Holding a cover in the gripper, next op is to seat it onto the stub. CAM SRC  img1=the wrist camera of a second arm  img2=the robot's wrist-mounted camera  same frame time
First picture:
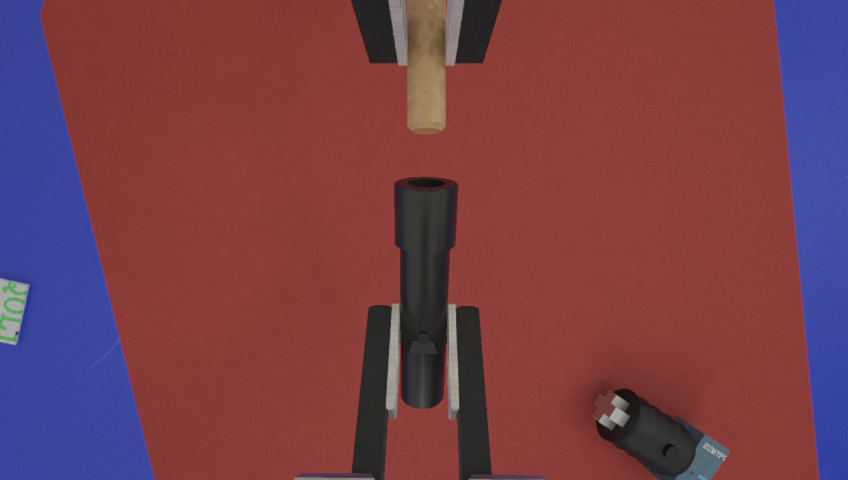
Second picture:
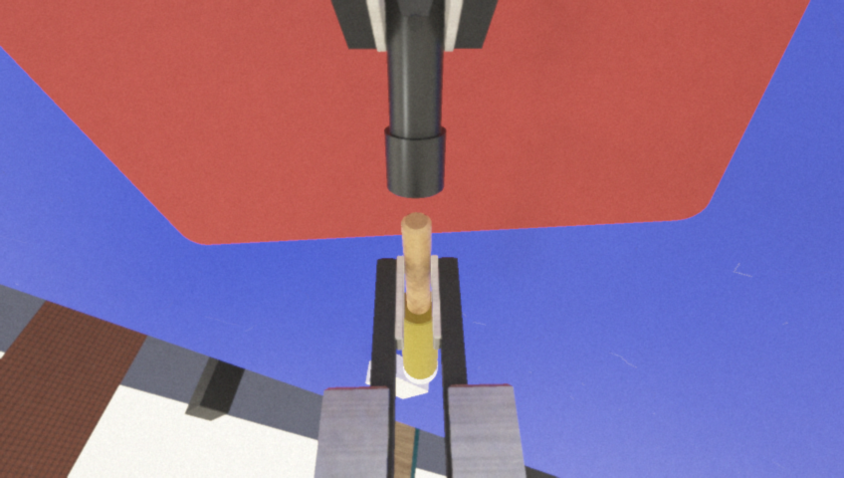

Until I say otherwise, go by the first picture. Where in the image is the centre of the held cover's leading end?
[426, 183]

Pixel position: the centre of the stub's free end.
[426, 131]

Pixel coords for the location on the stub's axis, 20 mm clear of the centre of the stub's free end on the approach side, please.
[426, 217]

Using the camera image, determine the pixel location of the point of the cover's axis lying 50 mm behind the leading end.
[422, 356]

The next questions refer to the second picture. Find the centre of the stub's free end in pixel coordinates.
[416, 220]

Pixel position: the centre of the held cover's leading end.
[415, 186]

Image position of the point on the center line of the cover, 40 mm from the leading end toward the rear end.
[415, 15]

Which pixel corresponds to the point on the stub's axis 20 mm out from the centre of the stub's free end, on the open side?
[414, 166]

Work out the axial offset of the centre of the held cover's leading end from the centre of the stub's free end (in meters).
0.0118 m

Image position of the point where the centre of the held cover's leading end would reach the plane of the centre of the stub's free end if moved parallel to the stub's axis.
[416, 216]

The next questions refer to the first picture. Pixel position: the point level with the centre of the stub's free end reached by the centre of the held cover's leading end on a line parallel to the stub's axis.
[426, 132]

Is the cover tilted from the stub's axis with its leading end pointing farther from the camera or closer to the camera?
closer

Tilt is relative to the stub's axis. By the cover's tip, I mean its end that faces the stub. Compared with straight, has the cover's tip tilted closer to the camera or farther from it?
Closer to the camera.

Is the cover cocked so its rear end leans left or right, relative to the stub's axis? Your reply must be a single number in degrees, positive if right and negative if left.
-1

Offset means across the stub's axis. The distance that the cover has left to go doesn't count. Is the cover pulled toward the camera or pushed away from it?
pushed

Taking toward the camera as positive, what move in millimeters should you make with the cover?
1.8 mm
